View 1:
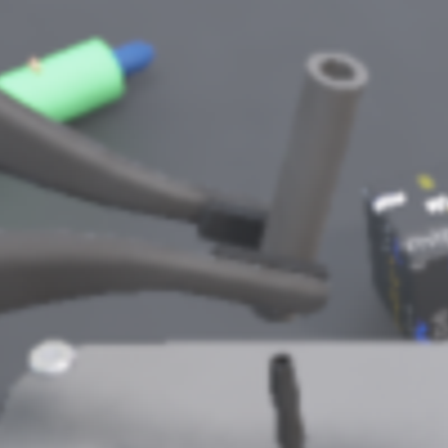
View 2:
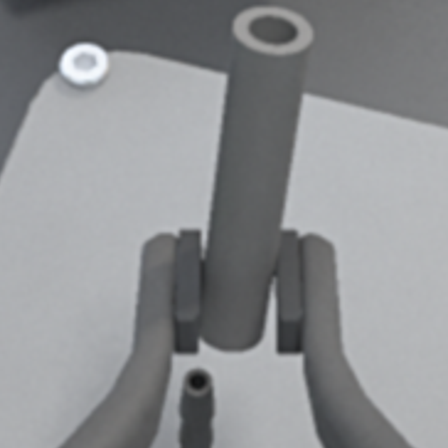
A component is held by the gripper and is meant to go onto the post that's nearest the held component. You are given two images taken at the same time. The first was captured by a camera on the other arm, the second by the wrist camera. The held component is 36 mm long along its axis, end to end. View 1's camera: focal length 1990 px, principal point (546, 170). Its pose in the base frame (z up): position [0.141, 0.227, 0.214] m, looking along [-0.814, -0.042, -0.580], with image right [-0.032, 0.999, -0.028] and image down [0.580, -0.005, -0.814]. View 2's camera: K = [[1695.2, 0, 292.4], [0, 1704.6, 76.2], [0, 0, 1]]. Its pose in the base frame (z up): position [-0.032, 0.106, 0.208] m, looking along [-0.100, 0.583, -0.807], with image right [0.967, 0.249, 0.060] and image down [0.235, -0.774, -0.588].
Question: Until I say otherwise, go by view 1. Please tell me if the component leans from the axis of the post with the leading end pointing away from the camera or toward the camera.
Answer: away
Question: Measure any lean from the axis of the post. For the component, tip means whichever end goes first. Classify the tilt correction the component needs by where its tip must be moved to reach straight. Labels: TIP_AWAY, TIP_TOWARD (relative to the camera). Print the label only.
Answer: TIP_TOWARD
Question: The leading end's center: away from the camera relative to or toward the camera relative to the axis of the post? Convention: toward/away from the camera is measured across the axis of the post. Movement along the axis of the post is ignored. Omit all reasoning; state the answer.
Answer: toward
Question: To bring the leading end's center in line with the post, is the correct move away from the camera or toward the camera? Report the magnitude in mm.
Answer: 3.0 mm away
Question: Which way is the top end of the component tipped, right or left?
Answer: It's tipped right.
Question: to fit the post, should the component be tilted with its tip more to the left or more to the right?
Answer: right
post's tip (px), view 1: (280, 360)
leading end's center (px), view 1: (274, 306)
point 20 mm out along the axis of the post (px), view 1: (263, 237)
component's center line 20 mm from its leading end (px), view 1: (308, 180)
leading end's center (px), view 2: (229, 329)
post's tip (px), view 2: (197, 381)
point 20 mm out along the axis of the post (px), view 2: (200, 287)
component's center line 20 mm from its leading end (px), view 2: (252, 174)
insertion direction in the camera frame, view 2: [-0.06, 0.59, 0.81]
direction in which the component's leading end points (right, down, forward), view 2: [-0.12, 0.80, 0.59]
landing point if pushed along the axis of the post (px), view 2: (226, 381)
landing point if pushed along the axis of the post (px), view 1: (284, 375)
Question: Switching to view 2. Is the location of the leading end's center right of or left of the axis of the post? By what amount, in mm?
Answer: 3.0 mm right
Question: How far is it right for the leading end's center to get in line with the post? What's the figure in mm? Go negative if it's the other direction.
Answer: -3.0
